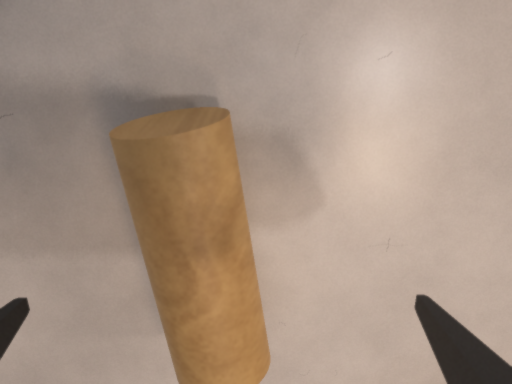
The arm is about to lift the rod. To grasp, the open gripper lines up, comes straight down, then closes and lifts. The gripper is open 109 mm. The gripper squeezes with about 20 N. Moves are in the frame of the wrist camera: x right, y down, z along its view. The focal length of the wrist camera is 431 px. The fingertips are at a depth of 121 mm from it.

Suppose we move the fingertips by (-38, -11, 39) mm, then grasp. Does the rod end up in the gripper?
Yes
